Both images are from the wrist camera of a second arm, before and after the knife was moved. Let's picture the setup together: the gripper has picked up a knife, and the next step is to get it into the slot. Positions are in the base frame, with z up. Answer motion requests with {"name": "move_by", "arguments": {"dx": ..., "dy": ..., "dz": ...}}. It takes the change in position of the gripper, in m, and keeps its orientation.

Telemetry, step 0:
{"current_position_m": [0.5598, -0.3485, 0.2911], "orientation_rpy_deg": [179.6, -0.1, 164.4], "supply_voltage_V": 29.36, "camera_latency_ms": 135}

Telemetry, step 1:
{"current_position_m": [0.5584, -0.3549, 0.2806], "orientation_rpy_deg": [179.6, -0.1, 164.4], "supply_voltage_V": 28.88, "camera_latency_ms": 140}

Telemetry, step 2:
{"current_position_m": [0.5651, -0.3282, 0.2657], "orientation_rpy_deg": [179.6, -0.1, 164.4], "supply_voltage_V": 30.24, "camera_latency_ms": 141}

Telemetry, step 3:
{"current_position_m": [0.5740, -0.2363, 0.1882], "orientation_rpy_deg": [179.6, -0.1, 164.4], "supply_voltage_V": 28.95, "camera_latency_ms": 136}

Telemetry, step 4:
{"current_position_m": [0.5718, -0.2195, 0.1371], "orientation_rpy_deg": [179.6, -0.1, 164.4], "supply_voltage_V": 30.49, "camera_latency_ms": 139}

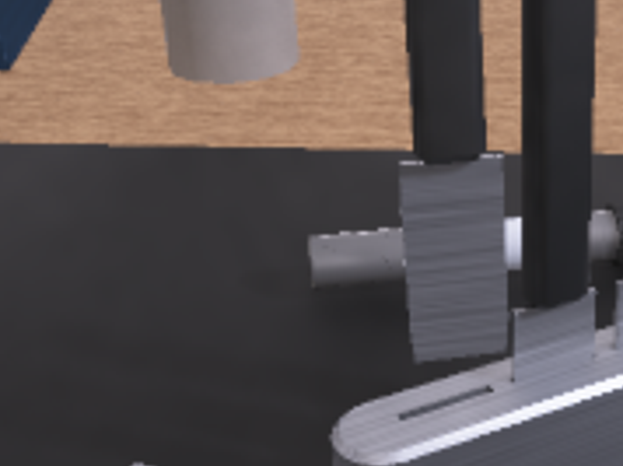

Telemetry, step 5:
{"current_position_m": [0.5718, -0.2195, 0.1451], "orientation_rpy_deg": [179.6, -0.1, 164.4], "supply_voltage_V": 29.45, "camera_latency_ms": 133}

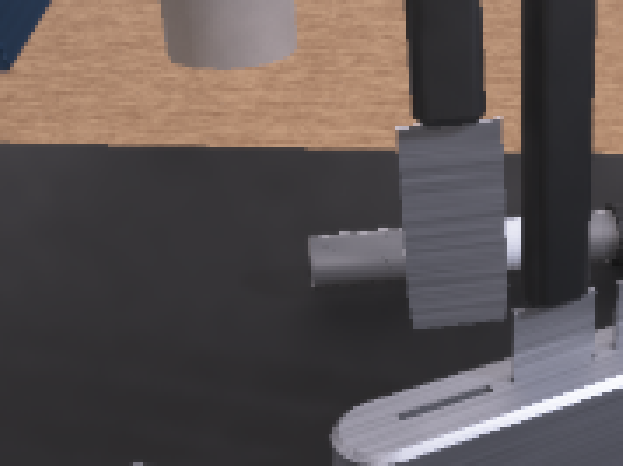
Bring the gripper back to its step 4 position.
{"name": "move_by", "arguments": {"dx": 0.0000, "dy": 0.0000, "dz": -0.0080}}
